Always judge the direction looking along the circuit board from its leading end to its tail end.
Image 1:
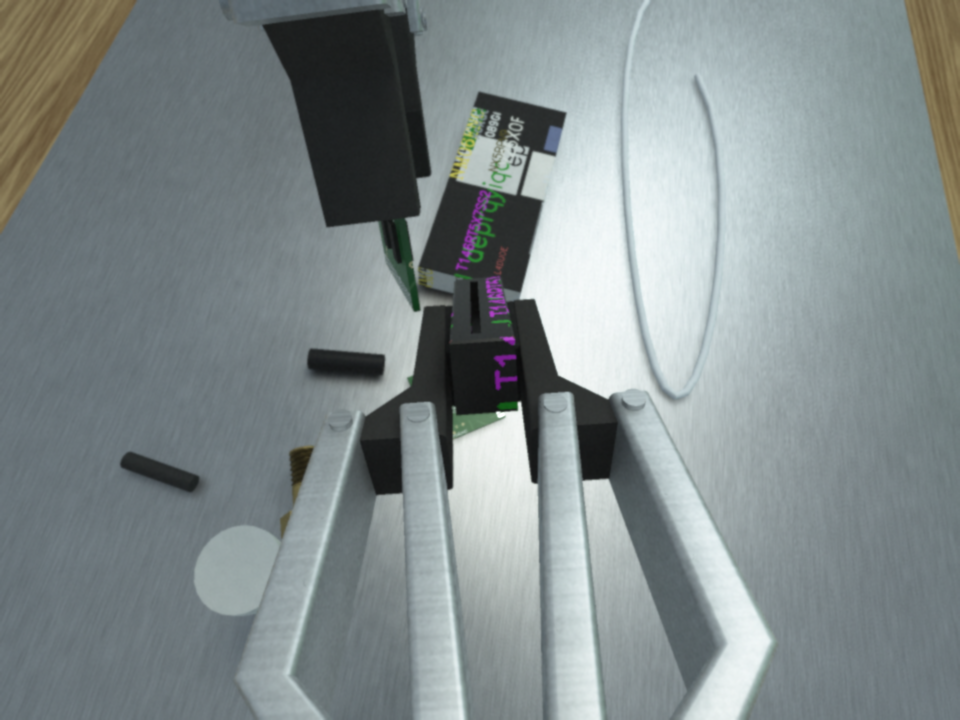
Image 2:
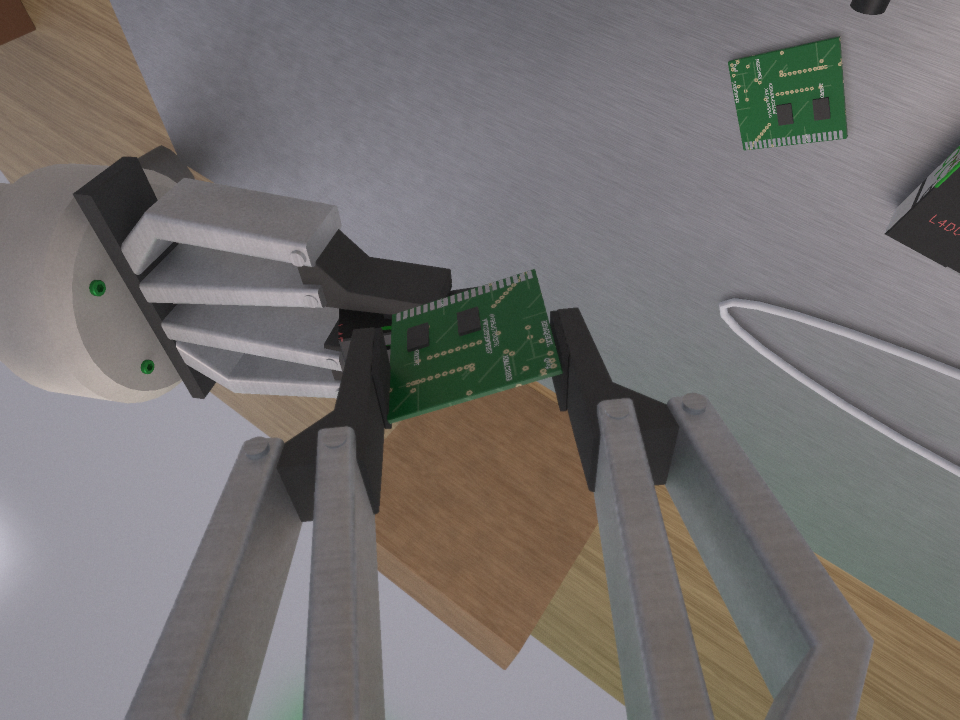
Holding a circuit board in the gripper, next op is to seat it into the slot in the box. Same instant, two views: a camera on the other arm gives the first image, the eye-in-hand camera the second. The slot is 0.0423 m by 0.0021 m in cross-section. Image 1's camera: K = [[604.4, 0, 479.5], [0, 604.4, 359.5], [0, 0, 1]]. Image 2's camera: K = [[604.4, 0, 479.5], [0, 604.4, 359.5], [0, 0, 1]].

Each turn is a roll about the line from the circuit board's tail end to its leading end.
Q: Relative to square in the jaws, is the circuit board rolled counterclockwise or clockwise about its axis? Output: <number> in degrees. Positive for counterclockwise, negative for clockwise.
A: -15
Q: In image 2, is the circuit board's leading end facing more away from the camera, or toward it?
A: Away
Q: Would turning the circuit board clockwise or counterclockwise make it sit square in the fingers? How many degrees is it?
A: 15° counterclockwise
